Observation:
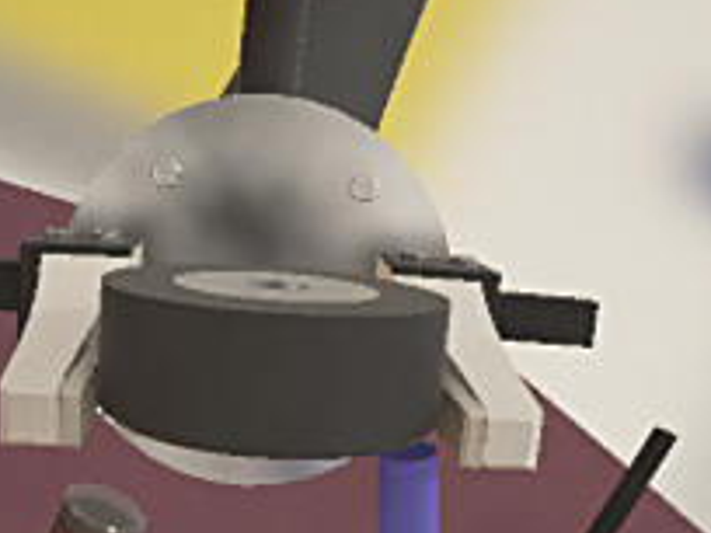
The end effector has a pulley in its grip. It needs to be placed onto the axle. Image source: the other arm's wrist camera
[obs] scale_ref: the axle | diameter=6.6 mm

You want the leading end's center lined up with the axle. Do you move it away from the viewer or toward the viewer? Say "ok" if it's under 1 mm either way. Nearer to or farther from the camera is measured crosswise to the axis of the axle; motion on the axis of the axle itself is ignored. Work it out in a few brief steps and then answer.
Leading end at [267, 410], axle at [407, 450]
Gap along the axis ≈ 5.9 mm
Pushed straight on, it lands at [270, 463]
Its miss has a component of 9.4 px toward the viewer
Scale that way ≈ 3.41 px/mm
Offset = 9.4 / 3.41 = 2.8 mm
Answer: Away
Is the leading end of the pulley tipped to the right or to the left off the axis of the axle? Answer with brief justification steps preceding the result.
Leading end at [267, 410]
10 mm back along its center line: [274, 315]
If it were straight, that would be at [263, 316]
The difference has a component of 10.4 px to the right
At about 9.83 px/mm, that's 10.4 / 9.83 = 1.1 mm
Its rear end leans asin(1.1 / 10) = 6° that way, so its leading end points to the left
Answer: Left
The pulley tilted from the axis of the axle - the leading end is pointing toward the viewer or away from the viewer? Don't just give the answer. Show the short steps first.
If it were straight, the pulley would be seen about 71° from end-on
It's seen about 75° from end-on
Its rear end leans 75 - 71 = 4° away from the viewer, so its leading end points toward the viewer
Answer: Toward
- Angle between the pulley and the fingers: 90°
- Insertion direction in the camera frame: [0.00, 0.94, 0.34]
